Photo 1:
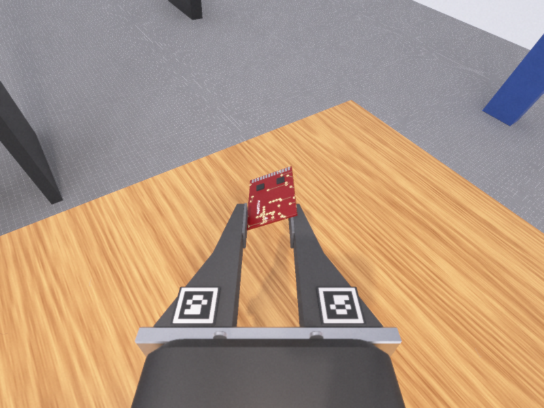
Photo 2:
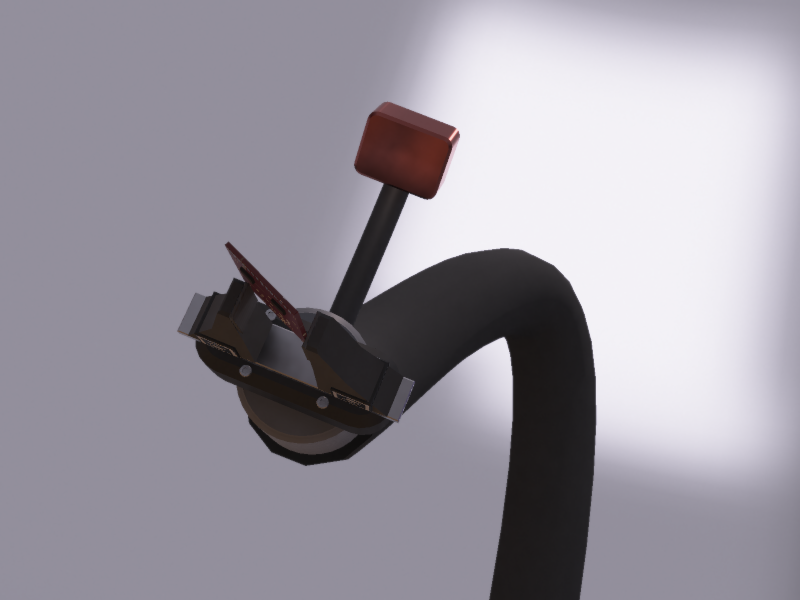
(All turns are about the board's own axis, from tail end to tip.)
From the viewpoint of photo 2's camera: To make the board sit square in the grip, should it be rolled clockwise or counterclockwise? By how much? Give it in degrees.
Counterclockwise, 23 deg

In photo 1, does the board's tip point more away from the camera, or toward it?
Away
